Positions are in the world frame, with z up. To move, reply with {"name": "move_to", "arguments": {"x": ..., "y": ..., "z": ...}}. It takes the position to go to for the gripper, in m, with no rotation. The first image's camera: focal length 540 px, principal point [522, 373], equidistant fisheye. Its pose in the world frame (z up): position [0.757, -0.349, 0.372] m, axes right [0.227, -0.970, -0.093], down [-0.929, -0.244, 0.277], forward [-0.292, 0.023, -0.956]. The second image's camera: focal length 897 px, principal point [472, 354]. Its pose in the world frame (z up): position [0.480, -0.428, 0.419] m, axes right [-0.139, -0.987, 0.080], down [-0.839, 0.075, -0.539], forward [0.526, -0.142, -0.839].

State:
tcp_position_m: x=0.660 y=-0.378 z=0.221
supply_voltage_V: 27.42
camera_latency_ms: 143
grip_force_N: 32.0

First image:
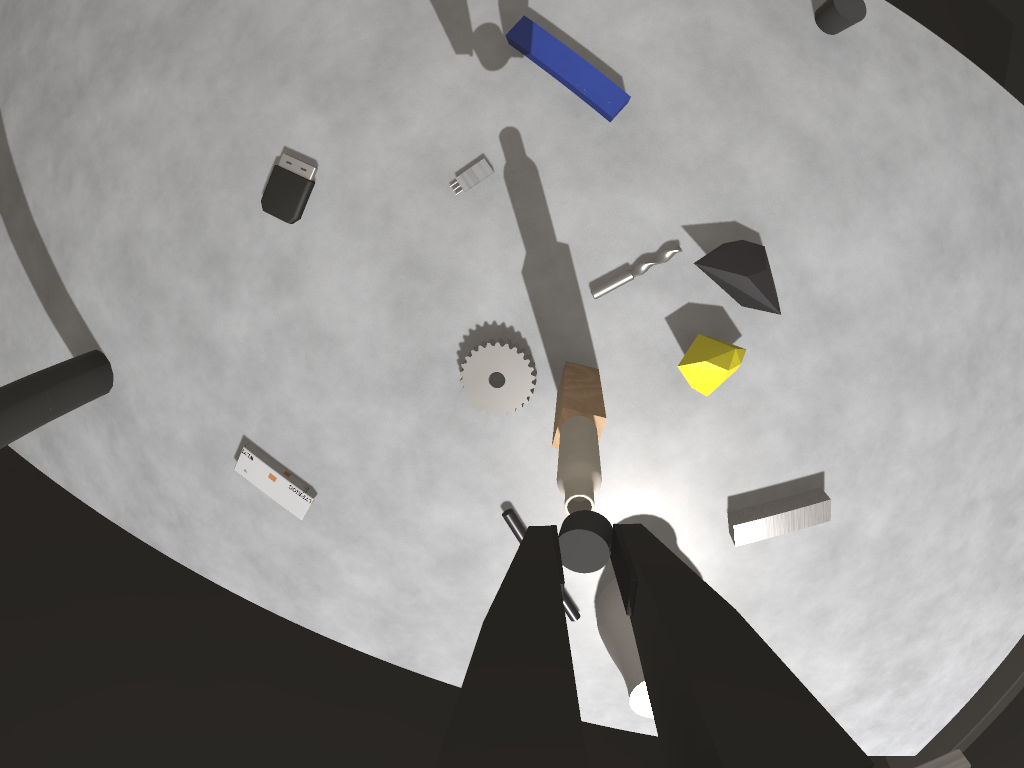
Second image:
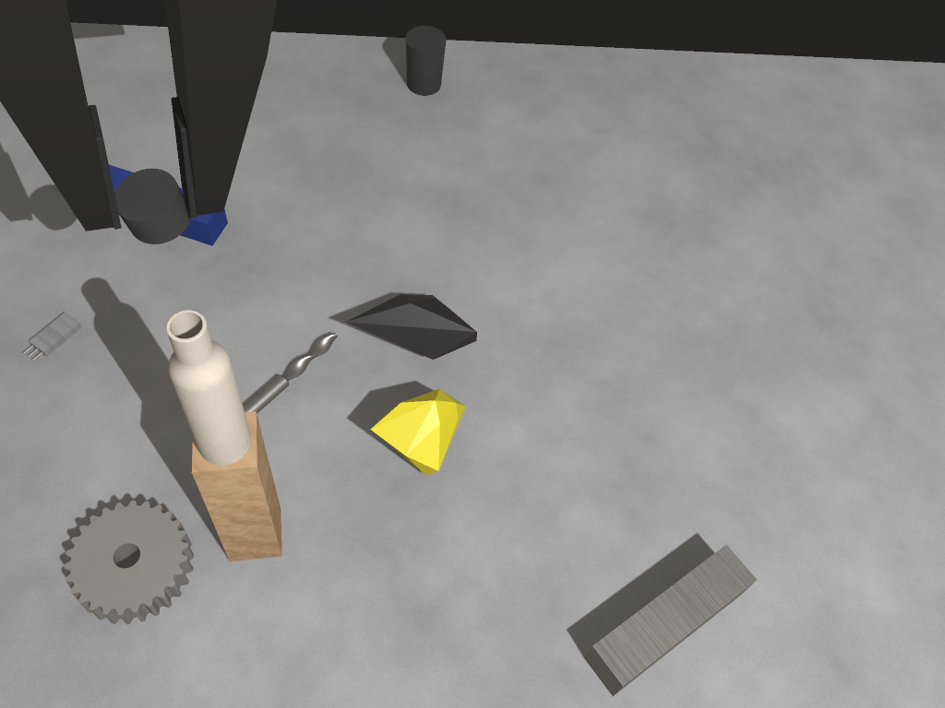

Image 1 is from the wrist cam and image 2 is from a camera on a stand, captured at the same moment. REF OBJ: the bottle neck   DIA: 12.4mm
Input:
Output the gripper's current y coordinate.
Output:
-0.378 m
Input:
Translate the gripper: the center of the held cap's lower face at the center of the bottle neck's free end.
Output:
{"name": "move_to", "arguments": {"x": 0.648, "y": -0.379, "z": 0.184}}
